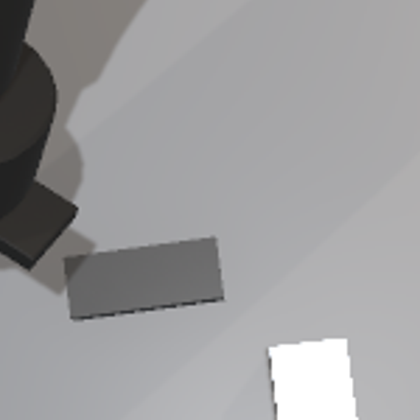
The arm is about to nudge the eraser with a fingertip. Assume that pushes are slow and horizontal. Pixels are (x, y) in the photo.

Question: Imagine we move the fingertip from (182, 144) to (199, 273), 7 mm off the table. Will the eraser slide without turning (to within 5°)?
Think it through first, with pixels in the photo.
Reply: In the photo, it goes mostly down.
The center of mass is at (144, 279).
The push's line passes right of the center of mass.
Pushing down, right of the center of mass, turns it clockwise.
Answer: No.
